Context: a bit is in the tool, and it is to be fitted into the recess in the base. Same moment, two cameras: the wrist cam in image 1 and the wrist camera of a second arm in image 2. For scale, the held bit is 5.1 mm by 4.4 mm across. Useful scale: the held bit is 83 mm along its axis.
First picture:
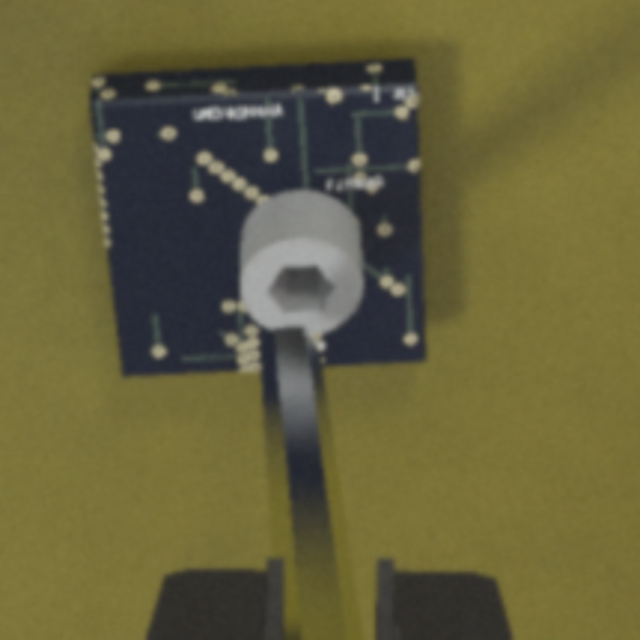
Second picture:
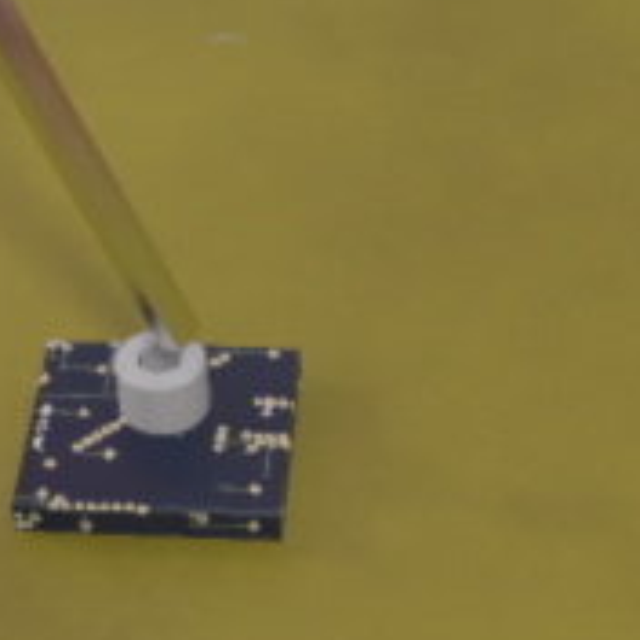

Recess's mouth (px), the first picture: (301, 290)
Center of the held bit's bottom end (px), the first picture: (289, 351)
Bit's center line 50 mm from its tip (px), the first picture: (317, 609)
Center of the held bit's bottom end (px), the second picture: (183, 338)
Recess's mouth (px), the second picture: (159, 357)
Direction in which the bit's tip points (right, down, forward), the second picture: [0.39, 0.62, 0.68]
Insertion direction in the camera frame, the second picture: [0.01, 0.61, 0.79]
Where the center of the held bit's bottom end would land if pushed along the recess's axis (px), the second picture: (185, 365)
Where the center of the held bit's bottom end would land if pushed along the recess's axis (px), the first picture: (289, 320)

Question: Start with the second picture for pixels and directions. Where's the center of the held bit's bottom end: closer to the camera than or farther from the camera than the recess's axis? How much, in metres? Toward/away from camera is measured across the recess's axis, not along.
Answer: Closer, 0.002 m

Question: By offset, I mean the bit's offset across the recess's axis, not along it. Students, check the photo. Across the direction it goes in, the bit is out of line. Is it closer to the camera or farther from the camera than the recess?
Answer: Closer

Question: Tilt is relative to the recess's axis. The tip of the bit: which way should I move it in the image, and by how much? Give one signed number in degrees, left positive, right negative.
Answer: 21.8°

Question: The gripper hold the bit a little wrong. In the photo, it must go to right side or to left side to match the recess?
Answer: Left side

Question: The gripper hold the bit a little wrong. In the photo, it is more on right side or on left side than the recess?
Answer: Right side

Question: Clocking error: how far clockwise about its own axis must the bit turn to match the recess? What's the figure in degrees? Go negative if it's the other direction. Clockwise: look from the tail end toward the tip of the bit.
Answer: -3.1

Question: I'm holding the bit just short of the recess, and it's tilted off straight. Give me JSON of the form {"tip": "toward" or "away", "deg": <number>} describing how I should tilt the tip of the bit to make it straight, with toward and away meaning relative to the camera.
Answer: {"tip": "away", "deg": 7.6}

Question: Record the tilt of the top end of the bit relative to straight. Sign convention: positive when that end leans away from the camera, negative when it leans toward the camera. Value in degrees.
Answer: 7.6°

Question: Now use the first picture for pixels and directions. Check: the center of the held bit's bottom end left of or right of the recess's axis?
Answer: Left

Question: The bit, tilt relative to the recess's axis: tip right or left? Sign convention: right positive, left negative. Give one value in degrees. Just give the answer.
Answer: -2.0

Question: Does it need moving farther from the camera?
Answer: No.

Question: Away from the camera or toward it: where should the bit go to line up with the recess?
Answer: Toward it
